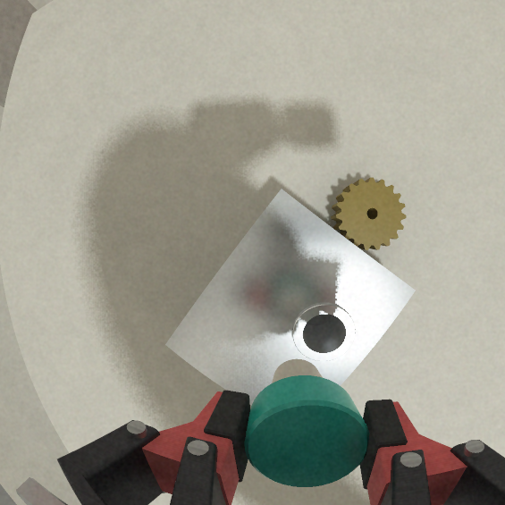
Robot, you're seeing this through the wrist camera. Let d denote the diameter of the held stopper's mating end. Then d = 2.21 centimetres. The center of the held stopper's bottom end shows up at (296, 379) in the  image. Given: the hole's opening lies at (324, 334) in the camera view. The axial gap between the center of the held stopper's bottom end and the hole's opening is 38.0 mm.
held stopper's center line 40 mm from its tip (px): (306, 437)
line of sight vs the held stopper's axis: 25°
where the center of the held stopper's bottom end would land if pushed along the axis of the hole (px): (294, 343)

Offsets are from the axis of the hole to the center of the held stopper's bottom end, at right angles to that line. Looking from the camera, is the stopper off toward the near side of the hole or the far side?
Far side

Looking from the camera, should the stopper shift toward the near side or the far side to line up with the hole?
Near side

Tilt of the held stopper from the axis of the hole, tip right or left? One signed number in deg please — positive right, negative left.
-3

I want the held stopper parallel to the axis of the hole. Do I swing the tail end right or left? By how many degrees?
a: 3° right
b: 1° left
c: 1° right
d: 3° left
d

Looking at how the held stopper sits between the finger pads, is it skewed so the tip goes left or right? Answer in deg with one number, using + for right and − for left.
-7

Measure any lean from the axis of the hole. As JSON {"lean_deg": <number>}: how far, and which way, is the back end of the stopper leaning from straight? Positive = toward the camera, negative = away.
{"lean_deg": 5}
